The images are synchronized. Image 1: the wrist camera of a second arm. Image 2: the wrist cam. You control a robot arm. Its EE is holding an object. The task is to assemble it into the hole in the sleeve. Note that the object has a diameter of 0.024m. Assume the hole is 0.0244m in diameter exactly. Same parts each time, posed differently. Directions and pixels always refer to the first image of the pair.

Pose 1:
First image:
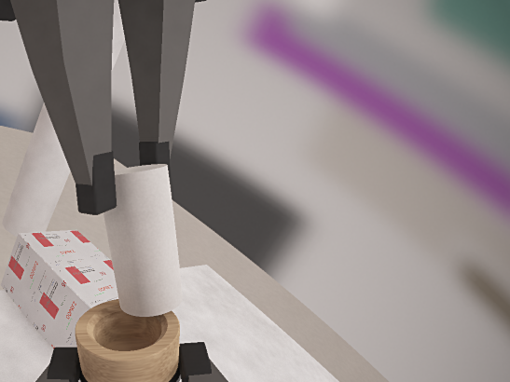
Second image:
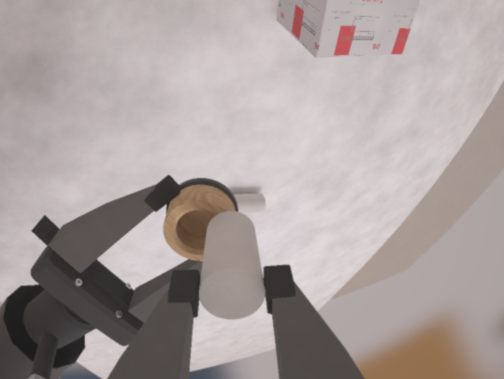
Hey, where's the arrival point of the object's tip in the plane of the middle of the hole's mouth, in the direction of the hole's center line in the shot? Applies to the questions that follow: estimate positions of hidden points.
[151, 304]

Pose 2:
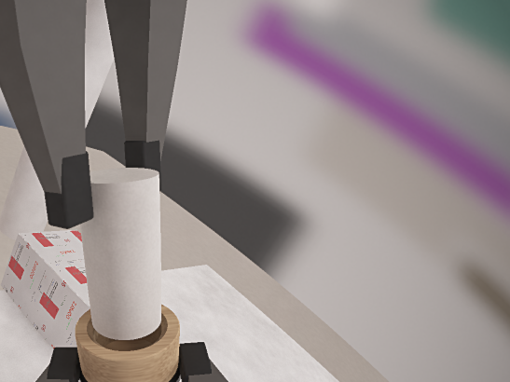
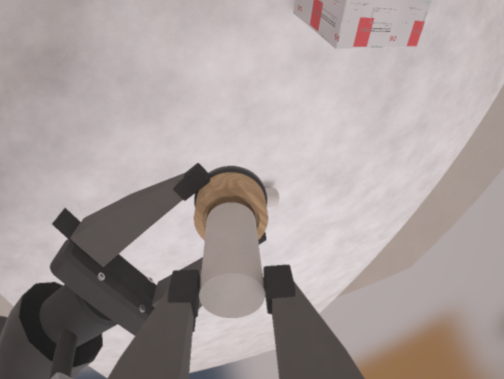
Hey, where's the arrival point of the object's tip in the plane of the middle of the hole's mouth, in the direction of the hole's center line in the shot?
[127, 324]
